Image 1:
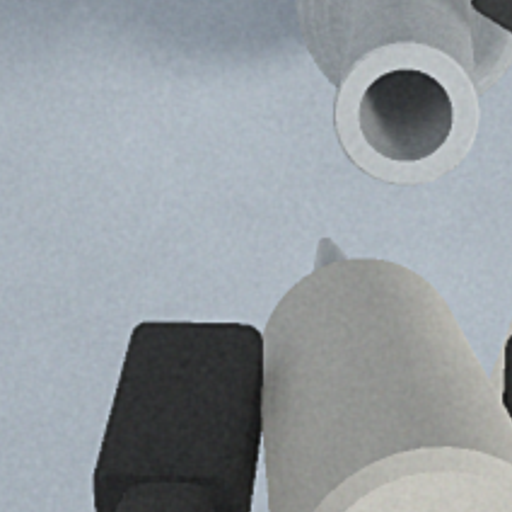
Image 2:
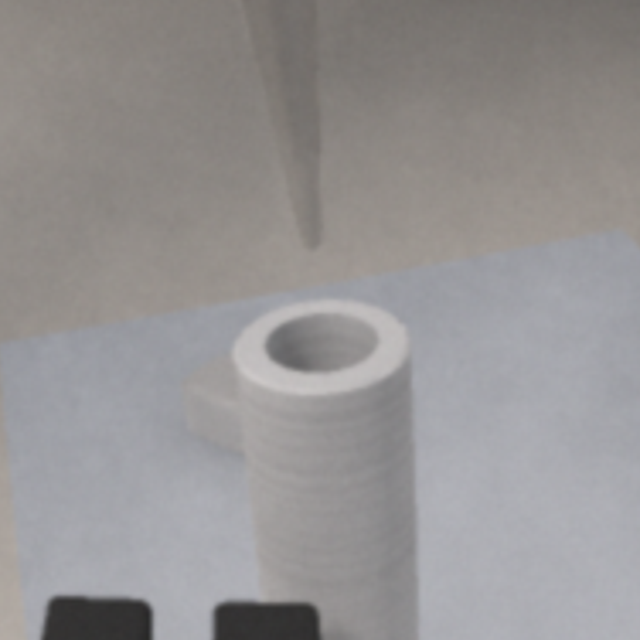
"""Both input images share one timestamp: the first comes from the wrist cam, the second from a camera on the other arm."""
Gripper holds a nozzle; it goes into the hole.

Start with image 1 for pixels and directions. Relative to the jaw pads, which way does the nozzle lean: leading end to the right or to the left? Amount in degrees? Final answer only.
Left, 7°

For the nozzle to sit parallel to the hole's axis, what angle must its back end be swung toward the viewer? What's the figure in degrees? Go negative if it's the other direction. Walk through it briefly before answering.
If it were straight, the nozzle would be seen about 20° from end-on
It's seen about 12° from end-on
Its back end leans 20 - 12 = 8° toward the viewer, so its leading end points away from the viewer
Final answer: -8

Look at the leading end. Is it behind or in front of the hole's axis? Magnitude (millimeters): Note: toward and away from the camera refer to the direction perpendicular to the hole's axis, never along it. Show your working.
Image 1: leading end at (326, 246), hole at (405, 115)
Image 2: leading end at (311, 243), hole at (321, 342)
Let g be the gap along the axis, d the offset away from image 1's camera, and s the offset to the right in image 1
s ≈ -6.9 mm
In image 1 it looks 15.2 mm out along the axis: 0.26 g + 0.96 d + 0.07 s = 15.2
In image 2 it looks 10.2 mm out along the axis: 0.86 g + 0.47 d - 0.21 s = 10.2
Solving: g = 1.5 mm, d = 15.9 mm
Final answer: Behind, 15.9 mm

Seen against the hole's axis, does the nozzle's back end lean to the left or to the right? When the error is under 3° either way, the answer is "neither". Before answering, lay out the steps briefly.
Leading end at (326, 246)
50 mm back along its center line: (364, 374)
If it were straight, that would be at (285, 453)
The difference has a component of 67.5 px to the right
At about 12.08 px/mm, that's 67.5 / 12.08 = 5.6 mm
Its back end leans asin(5.6 / 50) = 6° that way, so its leading end points to the left
Final answer: Right
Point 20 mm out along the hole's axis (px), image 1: (402, 167)
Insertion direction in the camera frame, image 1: [0.00, -0.11, 0.99]
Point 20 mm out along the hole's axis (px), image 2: (306, 143)
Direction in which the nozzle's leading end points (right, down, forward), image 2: [0.15, 0.79, 0.59]
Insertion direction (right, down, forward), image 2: [0.10, 0.89, 0.44]
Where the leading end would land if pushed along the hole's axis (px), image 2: (312, 257)
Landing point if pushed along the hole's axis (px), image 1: (326, 241)

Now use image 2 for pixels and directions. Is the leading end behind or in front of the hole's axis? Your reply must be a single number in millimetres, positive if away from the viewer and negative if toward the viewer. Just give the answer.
17.3
